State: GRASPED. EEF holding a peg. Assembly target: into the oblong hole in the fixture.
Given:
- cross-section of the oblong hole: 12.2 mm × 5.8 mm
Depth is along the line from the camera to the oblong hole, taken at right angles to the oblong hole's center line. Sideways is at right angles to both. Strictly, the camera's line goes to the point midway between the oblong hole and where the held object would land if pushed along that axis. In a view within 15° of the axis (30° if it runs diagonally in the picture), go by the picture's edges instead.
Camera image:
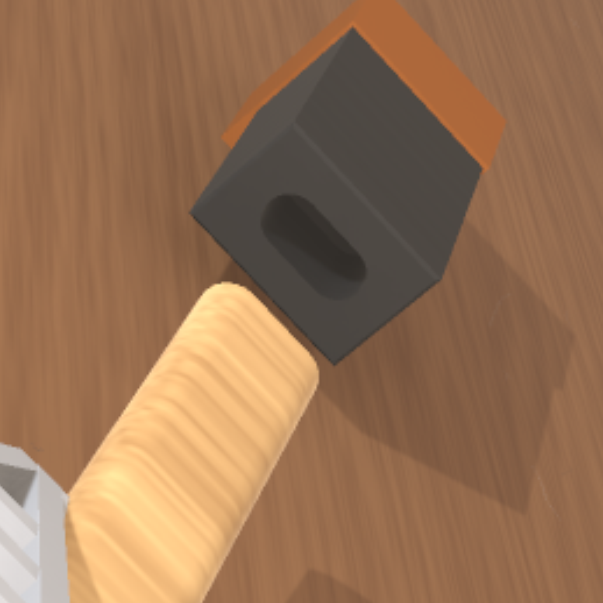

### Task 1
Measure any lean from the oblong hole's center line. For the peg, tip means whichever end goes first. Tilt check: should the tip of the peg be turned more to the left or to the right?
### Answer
left

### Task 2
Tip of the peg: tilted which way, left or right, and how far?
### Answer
1.7° to the right

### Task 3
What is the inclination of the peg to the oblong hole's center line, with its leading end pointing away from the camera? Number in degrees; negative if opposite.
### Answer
-4.9

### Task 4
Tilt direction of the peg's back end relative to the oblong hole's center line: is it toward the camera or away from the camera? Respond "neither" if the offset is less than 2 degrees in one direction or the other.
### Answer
away

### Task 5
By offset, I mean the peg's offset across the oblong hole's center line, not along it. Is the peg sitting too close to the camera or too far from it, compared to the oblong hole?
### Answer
Too close

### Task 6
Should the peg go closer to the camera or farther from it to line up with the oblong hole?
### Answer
Farther

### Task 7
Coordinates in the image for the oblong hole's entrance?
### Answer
[313, 247]

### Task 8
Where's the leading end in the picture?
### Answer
[258, 342]

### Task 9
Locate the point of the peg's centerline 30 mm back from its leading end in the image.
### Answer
[143, 535]

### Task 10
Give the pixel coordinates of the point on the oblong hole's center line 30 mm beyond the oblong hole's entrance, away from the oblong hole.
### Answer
[248, 371]

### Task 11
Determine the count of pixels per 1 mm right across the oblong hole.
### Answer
10.6

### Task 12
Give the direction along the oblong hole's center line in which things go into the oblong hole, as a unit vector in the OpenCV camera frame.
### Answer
[0.21, -0.36, 0.91]

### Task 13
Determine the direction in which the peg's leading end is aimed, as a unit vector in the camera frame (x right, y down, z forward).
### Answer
[0.27, -0.41, 0.87]

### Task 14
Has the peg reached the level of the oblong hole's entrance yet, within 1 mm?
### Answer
no

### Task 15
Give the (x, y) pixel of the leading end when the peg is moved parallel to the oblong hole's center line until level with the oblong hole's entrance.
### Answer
[347, 173]
